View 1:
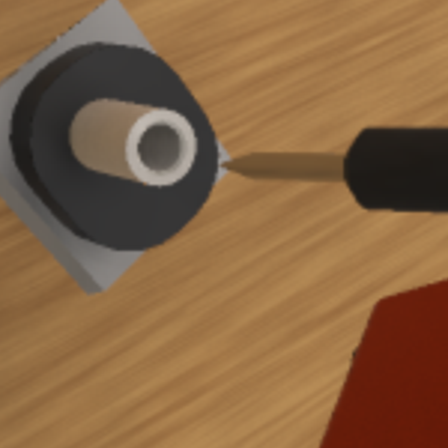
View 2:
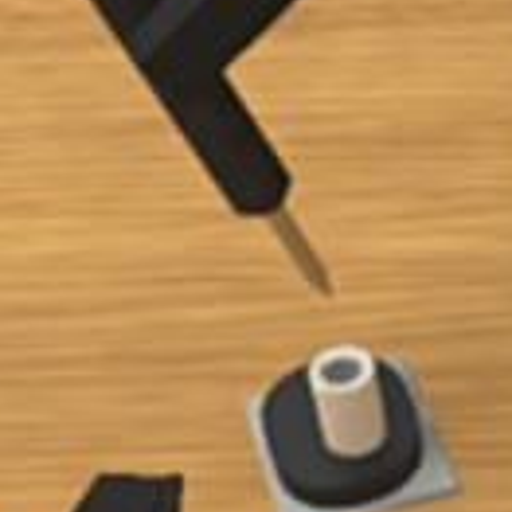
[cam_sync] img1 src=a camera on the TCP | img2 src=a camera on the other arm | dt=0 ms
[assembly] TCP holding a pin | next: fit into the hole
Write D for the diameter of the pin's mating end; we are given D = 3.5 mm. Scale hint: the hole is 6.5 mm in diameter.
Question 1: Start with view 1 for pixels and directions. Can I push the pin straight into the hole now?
Not yet. Swing the pin's rear end 9 degrees down in the image and 16 degrees toward the camera, pivoting on its tip. Then push it straight in.
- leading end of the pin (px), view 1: [221, 165]
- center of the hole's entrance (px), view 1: [161, 147]
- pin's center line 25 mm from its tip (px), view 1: [393, 169]
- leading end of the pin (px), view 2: [331, 298]
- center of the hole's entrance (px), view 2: [341, 369]
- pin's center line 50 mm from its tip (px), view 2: [161, 40]
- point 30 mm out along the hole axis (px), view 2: [309, 225]
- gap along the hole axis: 15.3 mm
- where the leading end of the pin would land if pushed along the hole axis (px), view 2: [347, 368]
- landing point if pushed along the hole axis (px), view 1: [155, 150]
